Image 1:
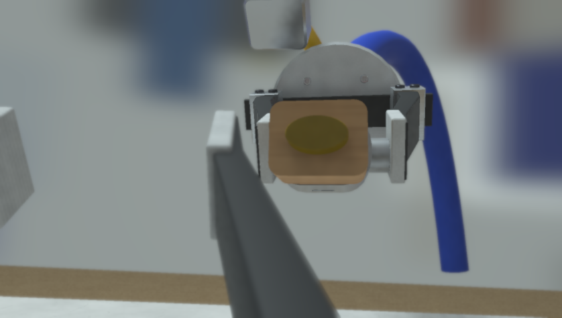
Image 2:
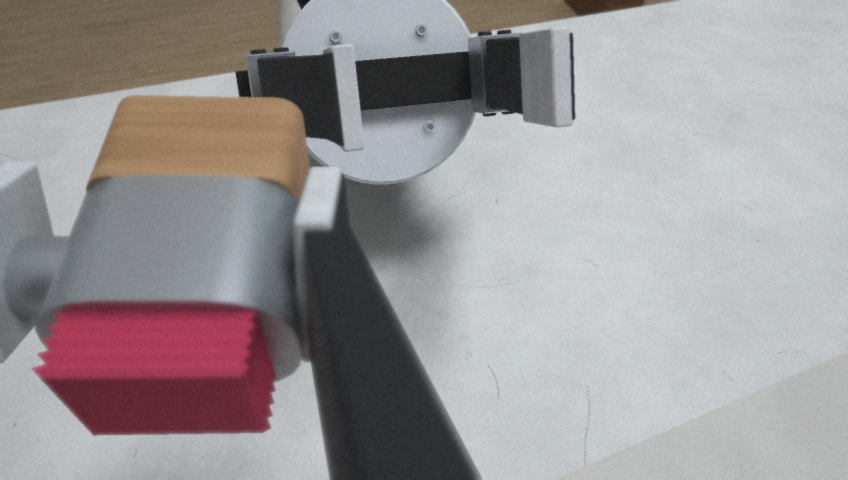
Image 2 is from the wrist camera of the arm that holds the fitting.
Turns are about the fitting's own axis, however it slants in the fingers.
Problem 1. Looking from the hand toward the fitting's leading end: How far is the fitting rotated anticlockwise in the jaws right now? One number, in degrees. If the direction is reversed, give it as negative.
0.5

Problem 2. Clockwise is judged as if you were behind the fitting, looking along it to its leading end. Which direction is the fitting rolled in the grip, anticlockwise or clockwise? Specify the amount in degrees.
0.5 degrees anticlockwise

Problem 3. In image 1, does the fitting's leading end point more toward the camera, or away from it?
Toward
